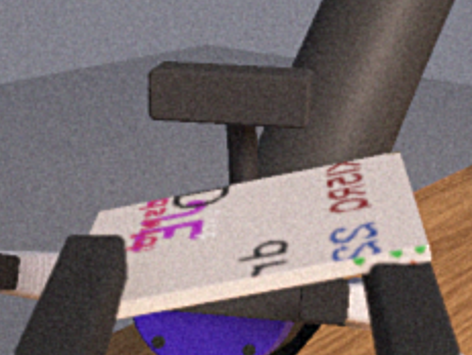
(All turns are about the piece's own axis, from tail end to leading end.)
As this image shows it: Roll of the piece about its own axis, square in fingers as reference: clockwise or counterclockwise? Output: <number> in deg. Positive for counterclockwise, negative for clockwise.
13
